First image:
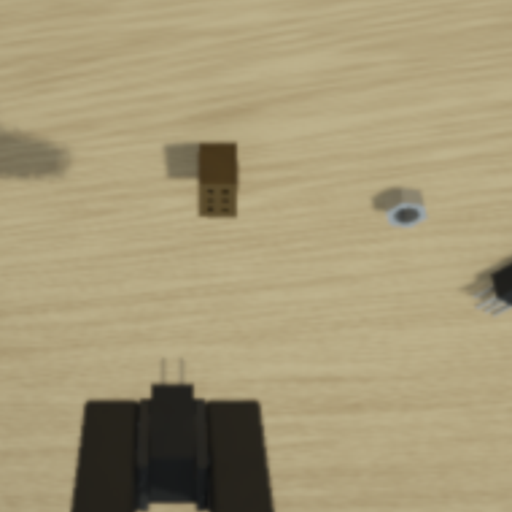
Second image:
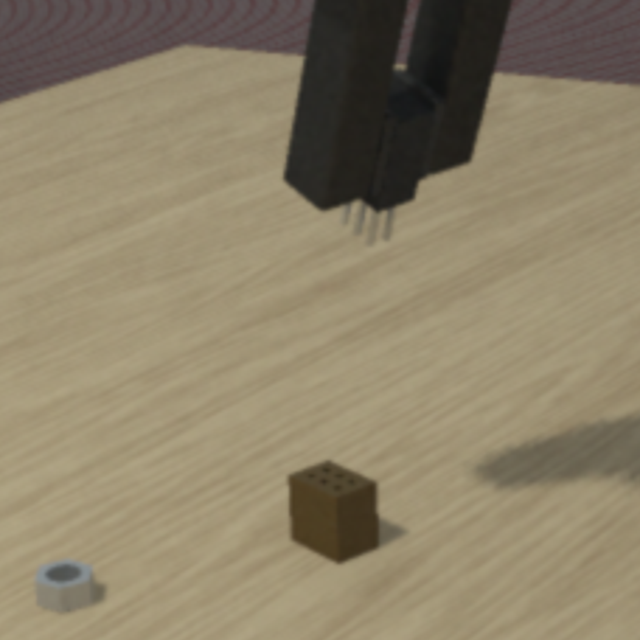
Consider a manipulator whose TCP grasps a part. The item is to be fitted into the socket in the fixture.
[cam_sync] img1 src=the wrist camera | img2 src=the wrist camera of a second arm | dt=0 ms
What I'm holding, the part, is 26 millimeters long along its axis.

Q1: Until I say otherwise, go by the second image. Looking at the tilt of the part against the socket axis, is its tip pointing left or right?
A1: left

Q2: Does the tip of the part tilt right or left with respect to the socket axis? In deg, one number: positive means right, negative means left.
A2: -10.8

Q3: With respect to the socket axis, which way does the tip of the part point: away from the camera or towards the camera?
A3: away

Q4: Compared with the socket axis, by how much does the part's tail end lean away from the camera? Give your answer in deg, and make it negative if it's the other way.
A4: -17.9

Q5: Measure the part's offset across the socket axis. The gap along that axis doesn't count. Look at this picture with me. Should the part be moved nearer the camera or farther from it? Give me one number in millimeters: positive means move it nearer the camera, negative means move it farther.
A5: +5.5 mm
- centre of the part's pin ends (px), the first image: (172, 372)
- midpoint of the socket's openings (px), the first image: (217, 201)
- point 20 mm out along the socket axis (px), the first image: (216, 272)
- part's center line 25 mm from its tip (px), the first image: (172, 475)
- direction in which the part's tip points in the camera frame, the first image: [0.00, -0.45, 0.89]
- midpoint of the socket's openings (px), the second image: (332, 478)
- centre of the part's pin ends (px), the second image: (364, 231)
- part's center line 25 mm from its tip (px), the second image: (391, 107)
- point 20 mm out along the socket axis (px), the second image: (328, 374)
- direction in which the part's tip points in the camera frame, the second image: [-0.01, 0.76, 0.65]
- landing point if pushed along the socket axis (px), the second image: (370, 464)
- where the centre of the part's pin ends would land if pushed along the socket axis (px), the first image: (181, 199)
